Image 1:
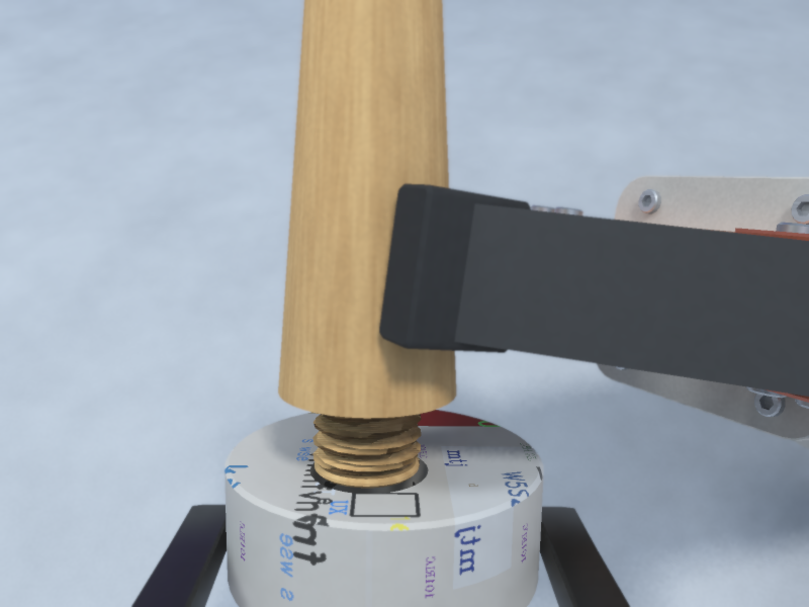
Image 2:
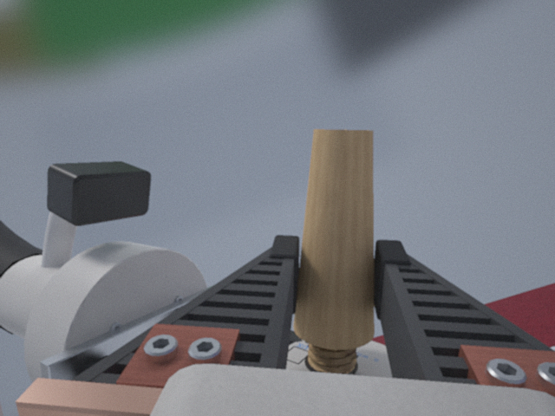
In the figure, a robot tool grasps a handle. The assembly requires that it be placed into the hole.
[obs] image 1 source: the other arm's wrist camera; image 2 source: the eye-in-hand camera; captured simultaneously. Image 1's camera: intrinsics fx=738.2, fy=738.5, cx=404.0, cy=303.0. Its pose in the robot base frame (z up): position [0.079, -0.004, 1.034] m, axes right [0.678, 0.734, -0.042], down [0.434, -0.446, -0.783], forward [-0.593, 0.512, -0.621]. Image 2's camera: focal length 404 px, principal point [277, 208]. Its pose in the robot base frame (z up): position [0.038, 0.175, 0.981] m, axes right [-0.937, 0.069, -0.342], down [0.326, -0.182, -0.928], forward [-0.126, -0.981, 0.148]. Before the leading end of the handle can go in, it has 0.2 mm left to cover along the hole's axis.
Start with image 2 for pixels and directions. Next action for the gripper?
It's lined up and straight, so push it straight in.
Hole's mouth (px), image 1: [369, 468]
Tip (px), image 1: [366, 467]
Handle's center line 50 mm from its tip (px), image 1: [372, 120]
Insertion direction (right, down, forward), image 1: [-0.02, 0.99, 0.17]
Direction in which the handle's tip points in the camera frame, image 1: [-0.02, 0.99, 0.17]
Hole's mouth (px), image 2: [331, 363]
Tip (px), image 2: [331, 361]
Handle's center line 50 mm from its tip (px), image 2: [339, 212]
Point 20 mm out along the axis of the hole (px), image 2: [333, 305]
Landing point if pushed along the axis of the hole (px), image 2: [331, 362]
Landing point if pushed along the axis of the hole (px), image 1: [366, 469]
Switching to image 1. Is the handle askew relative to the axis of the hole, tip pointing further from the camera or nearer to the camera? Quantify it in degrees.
0°
